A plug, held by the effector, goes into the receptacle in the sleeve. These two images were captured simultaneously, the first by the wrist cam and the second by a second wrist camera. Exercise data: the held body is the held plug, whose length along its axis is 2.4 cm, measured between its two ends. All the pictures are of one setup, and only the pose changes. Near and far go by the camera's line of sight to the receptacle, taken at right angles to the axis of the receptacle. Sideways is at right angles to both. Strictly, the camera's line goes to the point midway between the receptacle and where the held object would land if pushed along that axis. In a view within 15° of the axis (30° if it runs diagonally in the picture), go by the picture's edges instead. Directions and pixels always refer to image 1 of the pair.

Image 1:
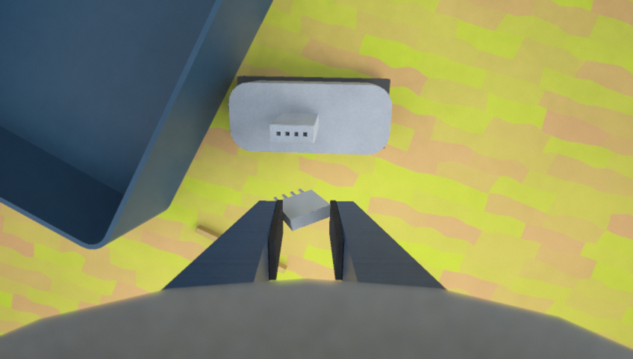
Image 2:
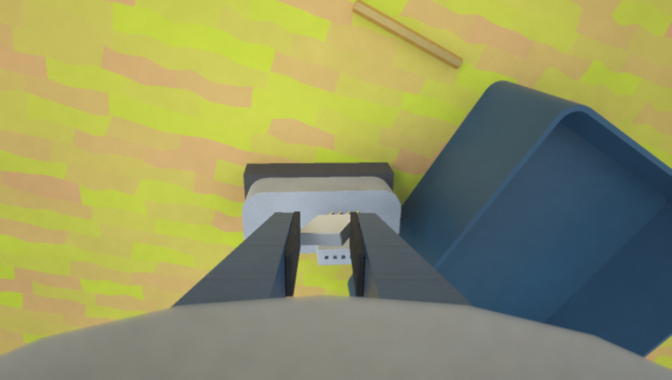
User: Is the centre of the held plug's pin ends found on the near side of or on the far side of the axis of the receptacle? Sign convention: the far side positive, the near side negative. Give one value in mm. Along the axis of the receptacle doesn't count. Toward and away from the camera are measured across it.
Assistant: 21
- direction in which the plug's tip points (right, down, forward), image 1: [-0.41, -0.29, 0.86]

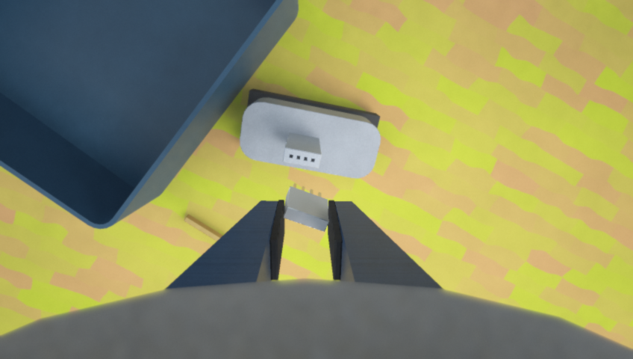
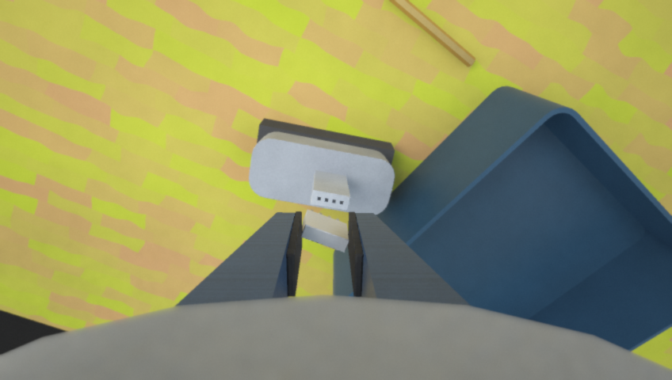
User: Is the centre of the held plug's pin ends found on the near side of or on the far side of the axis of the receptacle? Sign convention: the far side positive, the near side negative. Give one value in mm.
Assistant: 4
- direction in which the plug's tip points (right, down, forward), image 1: [-0.01, -0.40, 0.92]

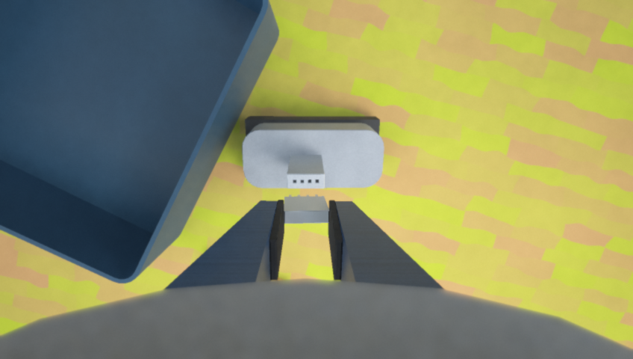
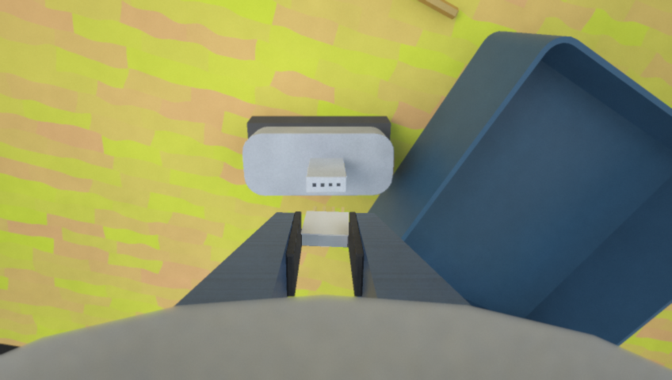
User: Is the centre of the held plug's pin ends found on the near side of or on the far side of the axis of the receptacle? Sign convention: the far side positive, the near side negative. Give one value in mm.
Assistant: -2
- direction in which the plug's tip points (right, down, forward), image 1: [-0.09, -0.24, 0.97]

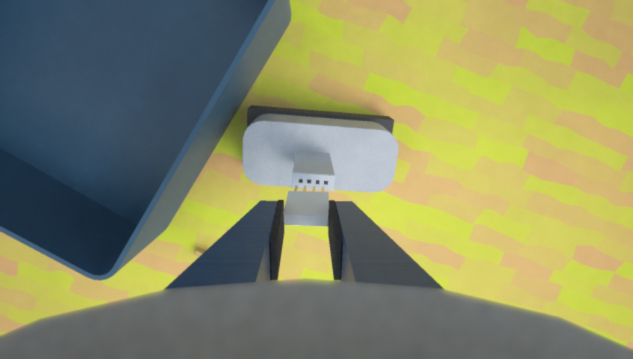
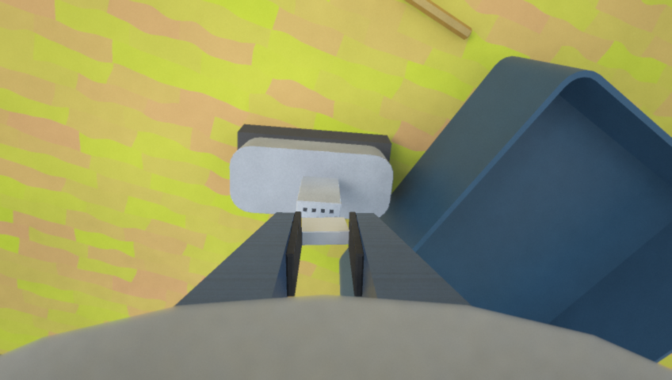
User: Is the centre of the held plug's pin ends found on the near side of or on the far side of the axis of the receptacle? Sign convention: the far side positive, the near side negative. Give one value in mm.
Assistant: 0
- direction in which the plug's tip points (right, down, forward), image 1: [0.04, -0.43, 0.90]

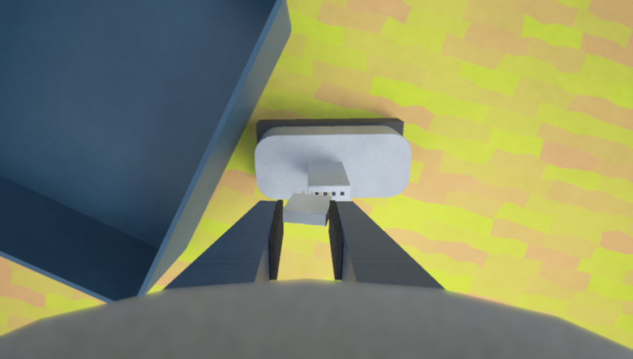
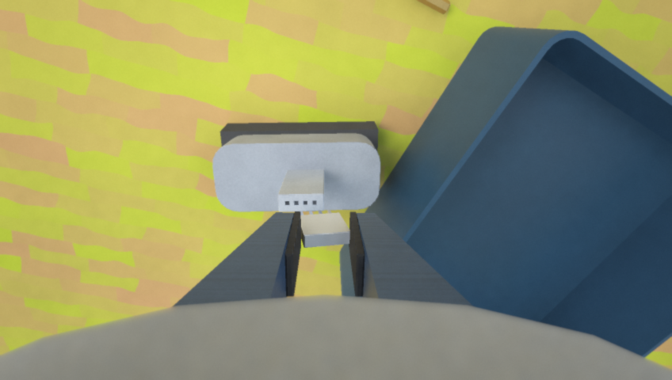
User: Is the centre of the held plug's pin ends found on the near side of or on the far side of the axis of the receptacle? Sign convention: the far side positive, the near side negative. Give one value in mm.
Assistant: -3
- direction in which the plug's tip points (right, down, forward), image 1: [0.17, -0.31, 0.93]

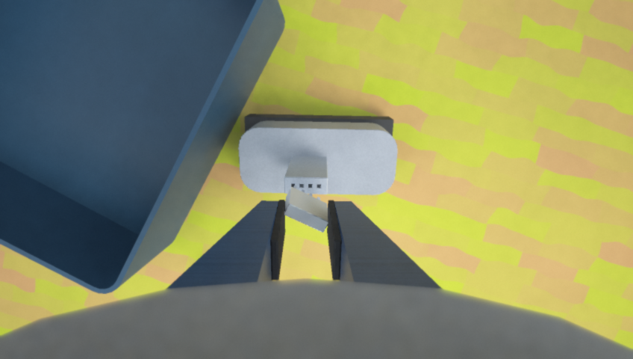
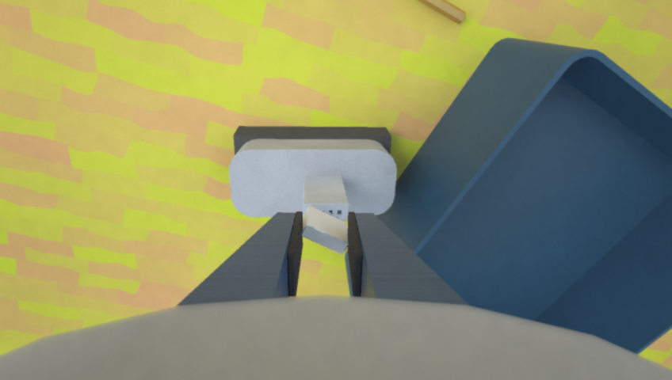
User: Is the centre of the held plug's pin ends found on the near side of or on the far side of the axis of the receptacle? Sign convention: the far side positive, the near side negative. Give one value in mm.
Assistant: 2
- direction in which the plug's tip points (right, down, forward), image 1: [-0.02, -0.32, 0.95]
